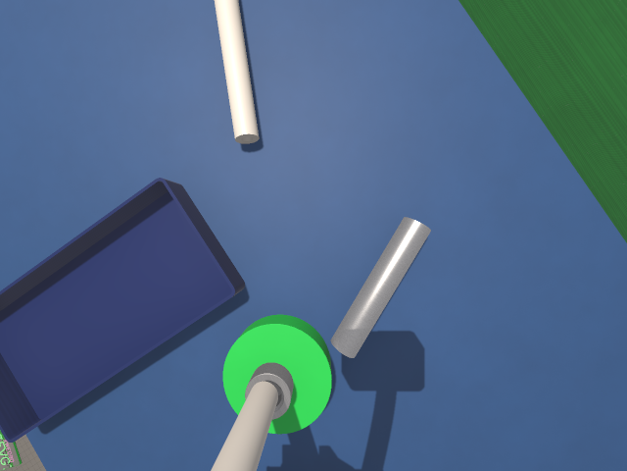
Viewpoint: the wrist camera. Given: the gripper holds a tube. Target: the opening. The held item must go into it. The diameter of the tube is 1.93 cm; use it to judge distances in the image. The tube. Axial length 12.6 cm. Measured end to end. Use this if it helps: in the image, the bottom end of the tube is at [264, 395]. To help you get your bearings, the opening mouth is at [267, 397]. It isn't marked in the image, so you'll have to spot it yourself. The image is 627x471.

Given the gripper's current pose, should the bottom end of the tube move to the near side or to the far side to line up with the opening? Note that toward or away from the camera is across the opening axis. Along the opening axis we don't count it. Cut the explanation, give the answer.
far side

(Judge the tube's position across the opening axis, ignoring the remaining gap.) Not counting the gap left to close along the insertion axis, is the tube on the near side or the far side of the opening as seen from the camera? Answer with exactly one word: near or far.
near

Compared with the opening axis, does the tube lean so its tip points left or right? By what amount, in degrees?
right, 1°
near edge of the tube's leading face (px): [269, 382]
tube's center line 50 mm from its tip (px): [237, 463]
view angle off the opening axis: 36°
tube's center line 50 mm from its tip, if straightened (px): [238, 464]
